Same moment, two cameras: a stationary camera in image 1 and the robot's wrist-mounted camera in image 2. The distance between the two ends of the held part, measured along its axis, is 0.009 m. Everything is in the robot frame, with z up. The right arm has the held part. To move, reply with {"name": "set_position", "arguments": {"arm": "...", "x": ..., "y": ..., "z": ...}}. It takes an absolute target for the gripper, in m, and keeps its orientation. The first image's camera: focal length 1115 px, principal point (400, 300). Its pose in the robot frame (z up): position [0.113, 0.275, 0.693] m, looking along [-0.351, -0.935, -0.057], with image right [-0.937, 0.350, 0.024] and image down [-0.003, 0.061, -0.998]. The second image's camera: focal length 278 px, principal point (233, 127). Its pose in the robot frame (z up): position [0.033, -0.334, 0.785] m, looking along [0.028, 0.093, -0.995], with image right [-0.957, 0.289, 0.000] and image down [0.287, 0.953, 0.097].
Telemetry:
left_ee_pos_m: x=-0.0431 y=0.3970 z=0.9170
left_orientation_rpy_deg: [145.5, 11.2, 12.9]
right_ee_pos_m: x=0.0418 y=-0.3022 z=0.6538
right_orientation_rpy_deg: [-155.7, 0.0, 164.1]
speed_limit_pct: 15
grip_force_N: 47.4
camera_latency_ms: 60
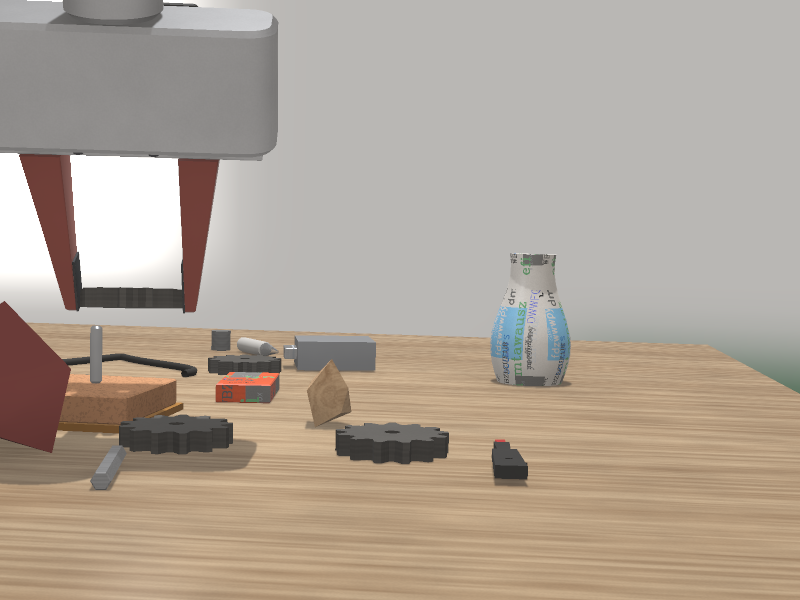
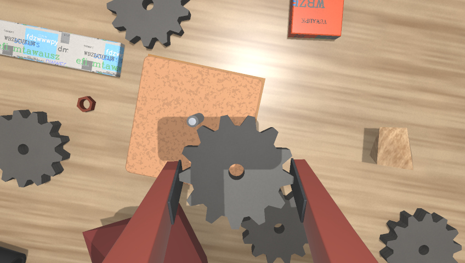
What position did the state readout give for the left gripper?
x=-0.0431 y=0.3970 z=0.9170

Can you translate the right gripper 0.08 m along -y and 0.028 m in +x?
{"name": "set_position", "arguments": {"arm": "right", "x": 0.0698, "y": -0.3822, "z": 0.6538}}
